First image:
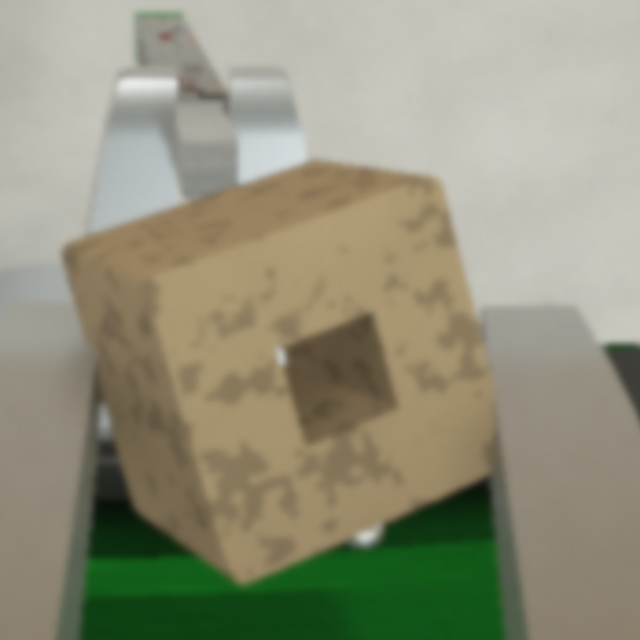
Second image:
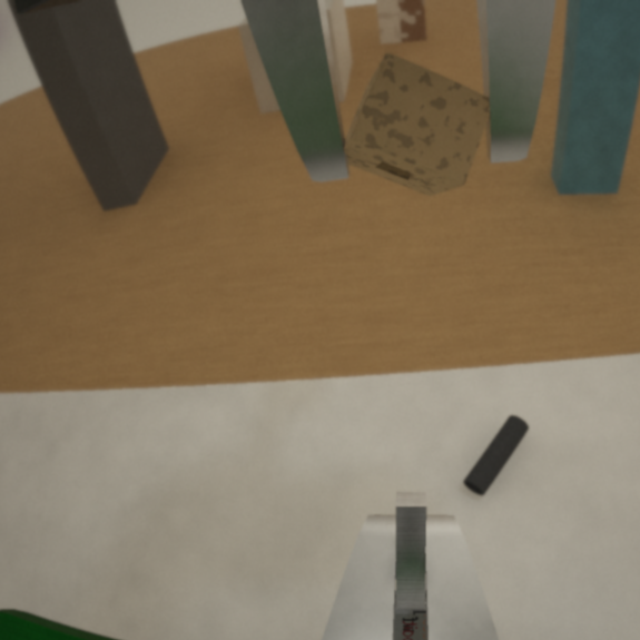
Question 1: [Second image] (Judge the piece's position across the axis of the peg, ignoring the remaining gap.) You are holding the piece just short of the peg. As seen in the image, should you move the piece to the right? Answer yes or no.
Yes
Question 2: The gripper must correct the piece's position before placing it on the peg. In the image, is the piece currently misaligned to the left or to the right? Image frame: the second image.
To the left
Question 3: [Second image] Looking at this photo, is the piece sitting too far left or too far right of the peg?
It's sitting too far left.
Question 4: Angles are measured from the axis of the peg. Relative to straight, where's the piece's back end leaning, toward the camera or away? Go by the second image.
It's leaning away from the camera.
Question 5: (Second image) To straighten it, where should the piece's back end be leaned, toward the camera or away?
It should be leaned toward the camera.
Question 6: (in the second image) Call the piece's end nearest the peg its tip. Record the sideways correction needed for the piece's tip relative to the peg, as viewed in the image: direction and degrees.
Right, 19°
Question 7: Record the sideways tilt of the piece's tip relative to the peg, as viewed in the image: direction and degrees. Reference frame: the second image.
Left, 19°
